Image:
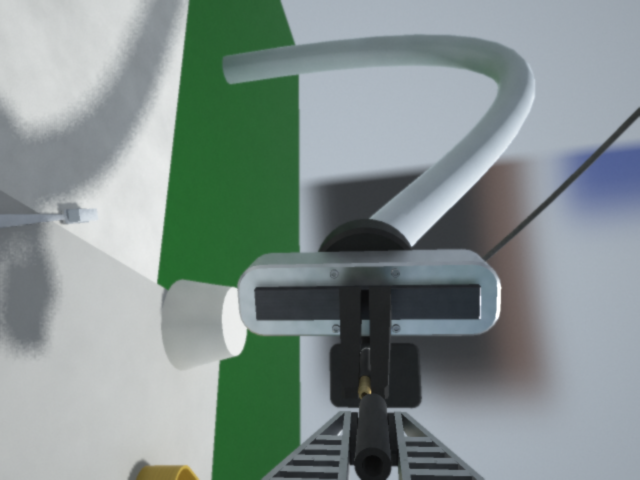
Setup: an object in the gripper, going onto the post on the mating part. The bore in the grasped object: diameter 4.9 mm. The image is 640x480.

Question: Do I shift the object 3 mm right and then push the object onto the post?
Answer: No. That move goes the wrong way. Swing the object's back end 6° up in the image, pivoting on its leading end. Shift the object 3 mm left. Then guide it straight on.
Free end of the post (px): [364, 395]
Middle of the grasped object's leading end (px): [372, 406]
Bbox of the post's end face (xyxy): [359, 390, 369, 400]
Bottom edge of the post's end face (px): [364, 400]
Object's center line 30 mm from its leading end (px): [372, 449]
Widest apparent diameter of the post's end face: 11 px
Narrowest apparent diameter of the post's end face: 10 px
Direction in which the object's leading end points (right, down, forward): [0.11, 0.00, 0.99]
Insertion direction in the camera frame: [0.10, 0.10, 0.99]
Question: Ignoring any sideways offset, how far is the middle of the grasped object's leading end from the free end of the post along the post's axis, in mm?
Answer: Unclear from nearly end-on: about 1 to 19 mm. A side view would settle it.
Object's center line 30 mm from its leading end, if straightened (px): [373, 437]
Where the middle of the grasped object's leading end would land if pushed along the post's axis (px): [372, 395]
